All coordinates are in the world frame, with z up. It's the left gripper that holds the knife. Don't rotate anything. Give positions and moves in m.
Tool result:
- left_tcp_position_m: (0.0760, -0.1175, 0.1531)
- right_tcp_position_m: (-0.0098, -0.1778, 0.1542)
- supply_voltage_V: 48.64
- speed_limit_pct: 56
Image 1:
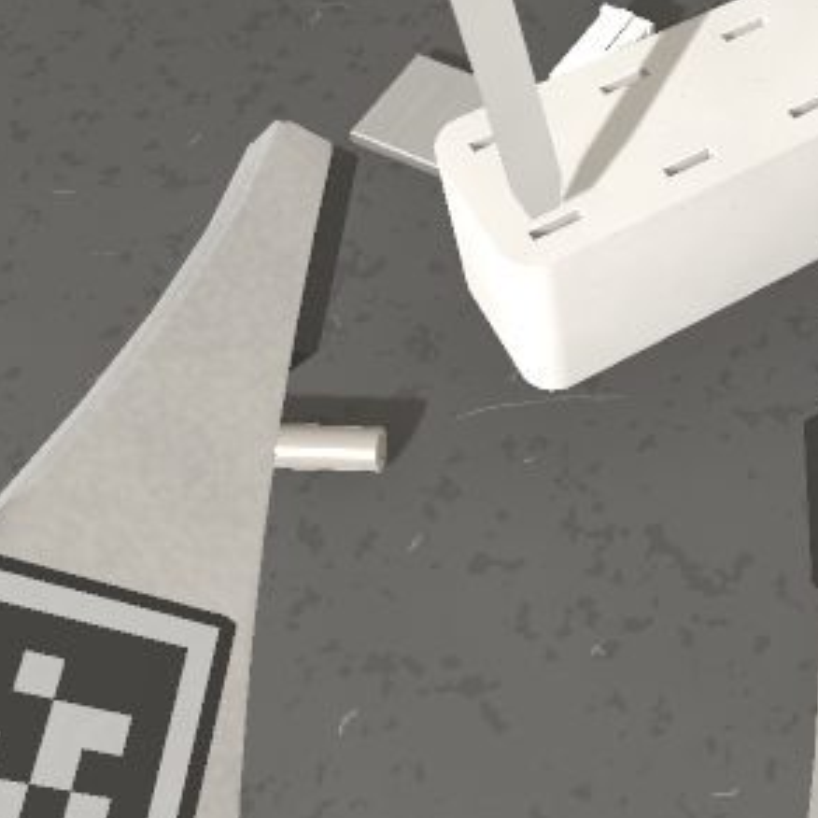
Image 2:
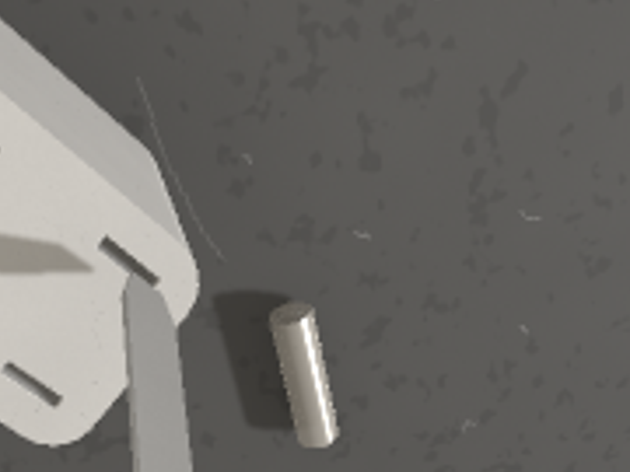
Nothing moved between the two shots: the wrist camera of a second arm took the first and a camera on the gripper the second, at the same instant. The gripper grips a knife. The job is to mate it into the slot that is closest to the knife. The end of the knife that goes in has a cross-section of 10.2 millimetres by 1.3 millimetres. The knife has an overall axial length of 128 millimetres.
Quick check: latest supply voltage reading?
48.64 V

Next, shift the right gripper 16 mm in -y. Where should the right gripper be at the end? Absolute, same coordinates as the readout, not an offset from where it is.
(-0.0098, -0.1938, 0.1542)
